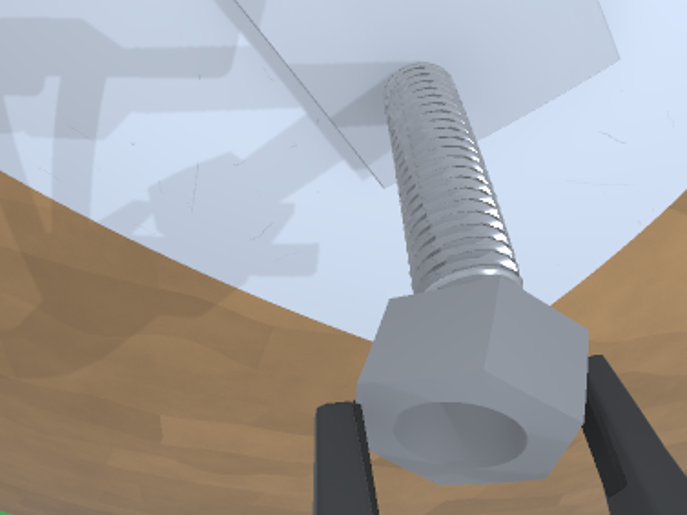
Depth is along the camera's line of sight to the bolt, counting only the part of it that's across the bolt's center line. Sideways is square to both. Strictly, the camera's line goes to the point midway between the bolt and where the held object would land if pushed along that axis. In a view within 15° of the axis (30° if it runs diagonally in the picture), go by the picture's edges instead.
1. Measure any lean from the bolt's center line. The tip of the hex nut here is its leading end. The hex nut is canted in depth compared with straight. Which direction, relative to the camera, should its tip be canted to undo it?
Toward the camera
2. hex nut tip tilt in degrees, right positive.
17
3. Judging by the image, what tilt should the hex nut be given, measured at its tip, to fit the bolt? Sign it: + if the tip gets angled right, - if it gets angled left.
-17°
